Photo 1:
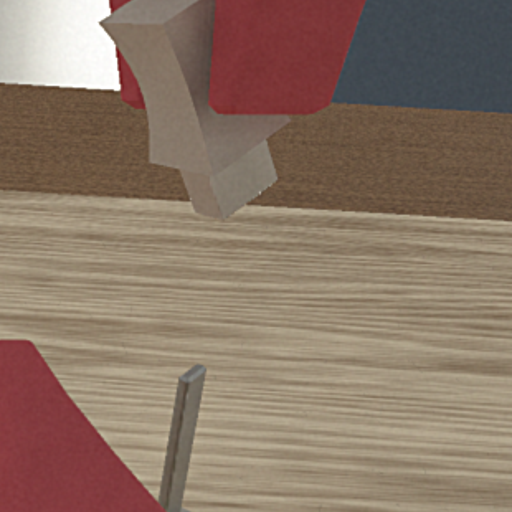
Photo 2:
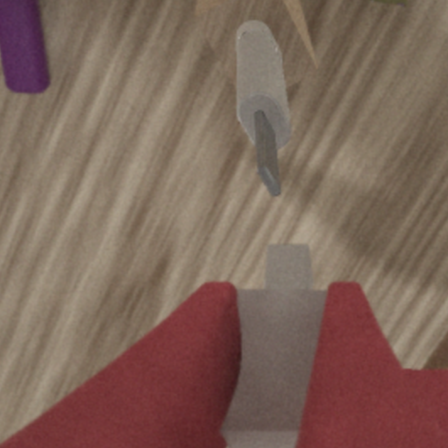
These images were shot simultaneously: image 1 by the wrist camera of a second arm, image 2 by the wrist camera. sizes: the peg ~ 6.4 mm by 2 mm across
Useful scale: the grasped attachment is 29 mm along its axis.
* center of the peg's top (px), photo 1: (193, 370)
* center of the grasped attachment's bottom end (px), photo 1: (236, 197)
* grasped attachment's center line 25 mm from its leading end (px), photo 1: (180, 27)
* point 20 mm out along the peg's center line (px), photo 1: (214, 248)
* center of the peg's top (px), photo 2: (269, 183)
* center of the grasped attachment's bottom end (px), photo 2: (291, 262)
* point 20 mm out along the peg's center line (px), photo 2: (273, 237)
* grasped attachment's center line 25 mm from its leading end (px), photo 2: (280, 418)
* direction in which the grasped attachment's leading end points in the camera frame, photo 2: [-0.02, -0.87, 0.49]
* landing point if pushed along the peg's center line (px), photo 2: (282, 181)
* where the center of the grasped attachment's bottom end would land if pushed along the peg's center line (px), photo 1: (203, 377)
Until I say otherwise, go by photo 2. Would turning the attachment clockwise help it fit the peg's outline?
No.
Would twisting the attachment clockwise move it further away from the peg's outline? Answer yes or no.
Yes
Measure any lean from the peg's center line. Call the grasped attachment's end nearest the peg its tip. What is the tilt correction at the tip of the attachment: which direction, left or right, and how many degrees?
Left, 7.9°
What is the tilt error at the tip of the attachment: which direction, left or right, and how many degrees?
Right, 7.9°
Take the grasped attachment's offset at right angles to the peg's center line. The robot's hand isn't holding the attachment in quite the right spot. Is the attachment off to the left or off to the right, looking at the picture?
It's off to the right.
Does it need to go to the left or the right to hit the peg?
left
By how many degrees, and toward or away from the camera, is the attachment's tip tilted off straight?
26.7 degrees, toward the camera.
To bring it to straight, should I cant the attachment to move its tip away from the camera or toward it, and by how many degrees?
Tip away from the camera, 26.7°
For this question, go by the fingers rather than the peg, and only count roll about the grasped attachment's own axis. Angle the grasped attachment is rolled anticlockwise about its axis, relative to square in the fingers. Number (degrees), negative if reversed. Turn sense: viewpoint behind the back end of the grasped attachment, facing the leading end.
-3.2
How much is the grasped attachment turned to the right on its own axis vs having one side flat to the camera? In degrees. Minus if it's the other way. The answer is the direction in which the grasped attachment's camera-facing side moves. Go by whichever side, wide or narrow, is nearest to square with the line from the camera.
-6.8
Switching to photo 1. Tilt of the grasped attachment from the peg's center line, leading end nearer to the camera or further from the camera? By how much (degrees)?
further, 13.6 degrees
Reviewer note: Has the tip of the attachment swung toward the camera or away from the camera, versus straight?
The tip has swung 13.6° away from the camera.
